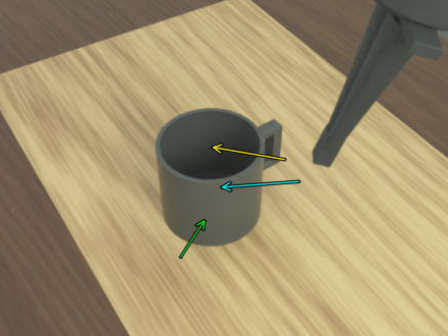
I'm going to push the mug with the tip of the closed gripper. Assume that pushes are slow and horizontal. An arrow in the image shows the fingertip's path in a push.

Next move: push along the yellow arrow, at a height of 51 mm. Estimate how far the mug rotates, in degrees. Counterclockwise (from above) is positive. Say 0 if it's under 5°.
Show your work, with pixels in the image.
The push goes from (284, 159) to (213, 147).
In the image, it goes mostly left.
The center of mass is at (216, 179). Projected to the push's height, it's at (216, 164).
The push's line passes above the center of mass.
Pushing left, above the center of mass, turns it counterclockwise.
Answer: 29
